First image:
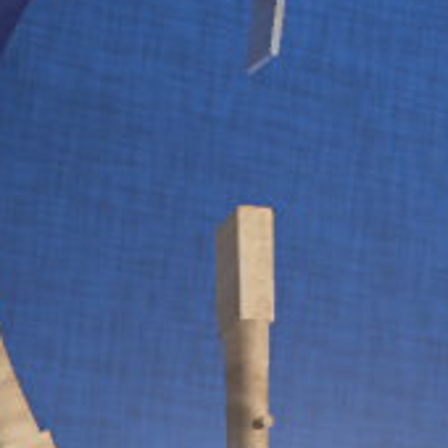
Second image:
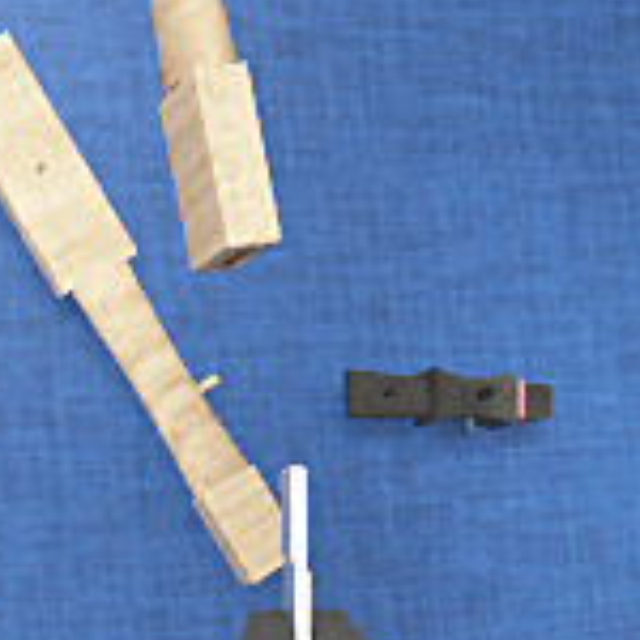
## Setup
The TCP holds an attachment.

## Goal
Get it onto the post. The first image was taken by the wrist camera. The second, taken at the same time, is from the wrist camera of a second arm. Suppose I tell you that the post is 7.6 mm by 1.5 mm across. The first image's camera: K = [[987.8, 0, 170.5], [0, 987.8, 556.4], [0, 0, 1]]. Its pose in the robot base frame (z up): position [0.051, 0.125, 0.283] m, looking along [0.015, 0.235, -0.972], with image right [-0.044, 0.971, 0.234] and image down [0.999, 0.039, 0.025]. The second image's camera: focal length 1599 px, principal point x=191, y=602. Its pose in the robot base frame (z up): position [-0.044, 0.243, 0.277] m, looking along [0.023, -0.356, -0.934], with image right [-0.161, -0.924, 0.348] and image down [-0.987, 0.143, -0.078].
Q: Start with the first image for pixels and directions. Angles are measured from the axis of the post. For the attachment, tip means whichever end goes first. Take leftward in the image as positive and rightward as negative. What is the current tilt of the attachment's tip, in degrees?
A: 8°

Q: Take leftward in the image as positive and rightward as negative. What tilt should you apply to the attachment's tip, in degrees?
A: -8°

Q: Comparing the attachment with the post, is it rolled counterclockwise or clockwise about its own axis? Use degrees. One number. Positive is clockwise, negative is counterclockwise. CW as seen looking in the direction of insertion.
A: -14

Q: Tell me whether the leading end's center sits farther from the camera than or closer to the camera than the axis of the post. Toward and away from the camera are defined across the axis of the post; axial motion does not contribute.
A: farther

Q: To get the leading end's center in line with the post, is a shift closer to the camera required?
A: yes

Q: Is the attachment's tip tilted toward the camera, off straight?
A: Yes.
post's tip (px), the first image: x=260, y=63
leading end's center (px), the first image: x=242, y=218
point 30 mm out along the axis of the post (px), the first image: x=238, y=240
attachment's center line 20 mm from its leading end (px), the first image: x=244, y=337
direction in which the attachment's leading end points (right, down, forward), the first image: [-0.02, -1.00, 0.01]
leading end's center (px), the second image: x=236, y=258
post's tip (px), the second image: x=292, y=467
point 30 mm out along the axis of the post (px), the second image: x=282, y=173
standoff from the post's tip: 23 mm
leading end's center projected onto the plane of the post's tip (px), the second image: x=243, y=473
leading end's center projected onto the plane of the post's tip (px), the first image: x=258, y=90

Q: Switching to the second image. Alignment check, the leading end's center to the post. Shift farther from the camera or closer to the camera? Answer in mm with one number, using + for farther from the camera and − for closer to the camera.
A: -6

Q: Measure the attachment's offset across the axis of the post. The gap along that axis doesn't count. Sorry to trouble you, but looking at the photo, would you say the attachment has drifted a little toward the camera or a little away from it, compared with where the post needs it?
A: away
